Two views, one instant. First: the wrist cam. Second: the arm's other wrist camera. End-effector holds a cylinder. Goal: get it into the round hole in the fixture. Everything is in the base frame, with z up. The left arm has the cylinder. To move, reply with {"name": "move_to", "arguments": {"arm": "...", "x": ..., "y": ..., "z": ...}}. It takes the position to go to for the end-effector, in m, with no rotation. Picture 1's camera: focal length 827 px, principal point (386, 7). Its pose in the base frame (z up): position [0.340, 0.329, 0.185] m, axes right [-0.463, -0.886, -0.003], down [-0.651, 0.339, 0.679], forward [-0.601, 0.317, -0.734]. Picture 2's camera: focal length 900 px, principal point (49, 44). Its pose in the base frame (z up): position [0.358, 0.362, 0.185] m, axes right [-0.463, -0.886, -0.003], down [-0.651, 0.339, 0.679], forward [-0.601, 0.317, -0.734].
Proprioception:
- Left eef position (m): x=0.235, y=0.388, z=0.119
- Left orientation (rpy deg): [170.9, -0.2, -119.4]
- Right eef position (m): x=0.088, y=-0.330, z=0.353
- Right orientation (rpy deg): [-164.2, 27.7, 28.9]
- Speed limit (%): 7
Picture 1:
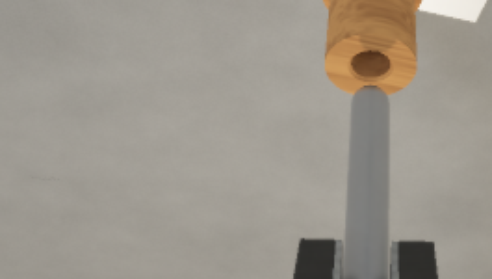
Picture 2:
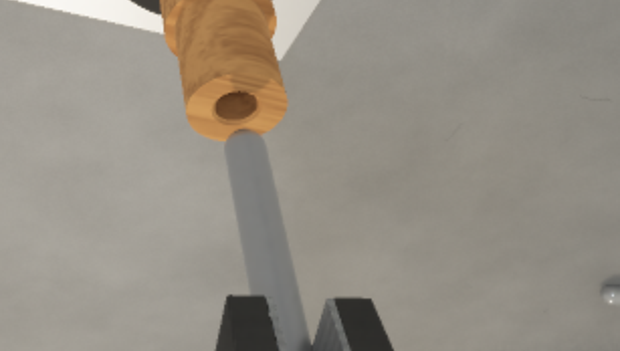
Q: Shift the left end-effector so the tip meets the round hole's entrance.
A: {"name": "move_to", "arguments": {"arm": "left", "x": 0.235, "y": 0.388, "z": 0.113}}
